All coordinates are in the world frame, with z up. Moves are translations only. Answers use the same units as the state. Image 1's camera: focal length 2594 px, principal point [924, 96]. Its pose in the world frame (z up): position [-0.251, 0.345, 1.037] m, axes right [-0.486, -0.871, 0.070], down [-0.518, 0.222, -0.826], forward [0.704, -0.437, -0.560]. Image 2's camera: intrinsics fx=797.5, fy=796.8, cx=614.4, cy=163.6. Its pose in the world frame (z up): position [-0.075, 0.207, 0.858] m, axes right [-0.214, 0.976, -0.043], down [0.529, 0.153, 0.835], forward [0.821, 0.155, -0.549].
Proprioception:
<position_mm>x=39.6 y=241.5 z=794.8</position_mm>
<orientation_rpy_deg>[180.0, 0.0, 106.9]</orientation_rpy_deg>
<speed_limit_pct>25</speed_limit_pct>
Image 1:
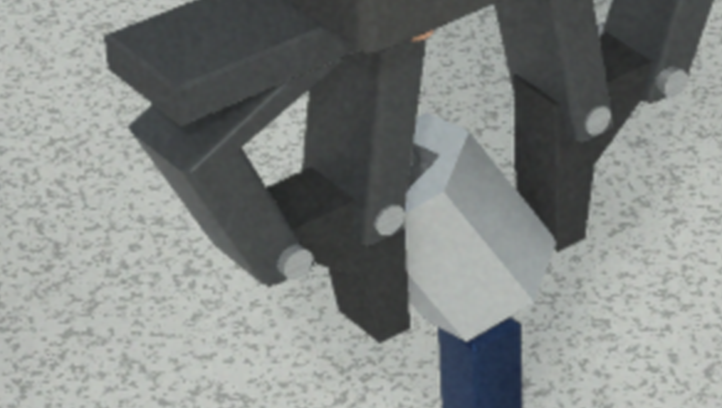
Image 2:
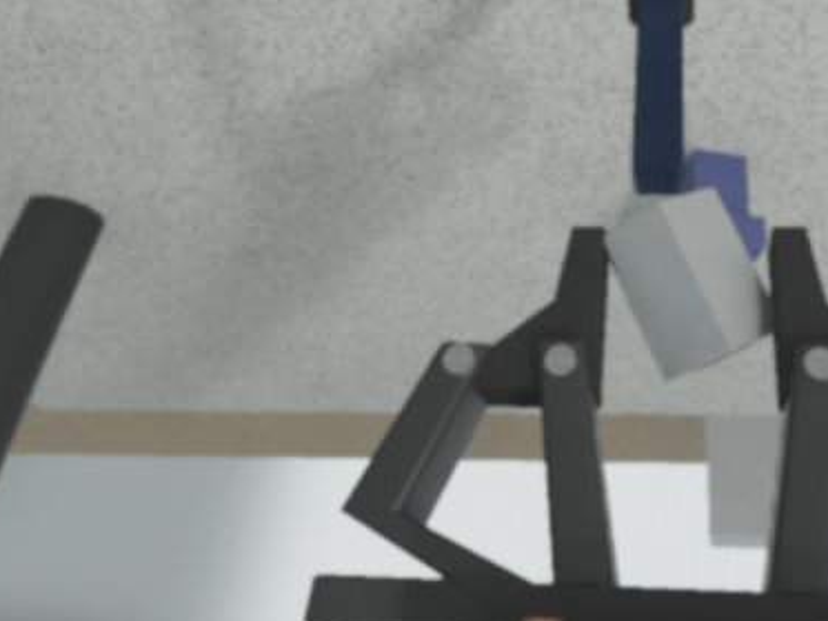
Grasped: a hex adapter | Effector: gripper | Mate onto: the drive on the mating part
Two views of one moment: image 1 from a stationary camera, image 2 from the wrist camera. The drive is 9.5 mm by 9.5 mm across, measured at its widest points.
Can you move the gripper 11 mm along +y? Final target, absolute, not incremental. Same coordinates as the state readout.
x=39.6 y=252.5 z=794.8
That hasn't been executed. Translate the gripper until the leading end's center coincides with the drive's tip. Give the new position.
x=42.7 y=242.5 z=785.8
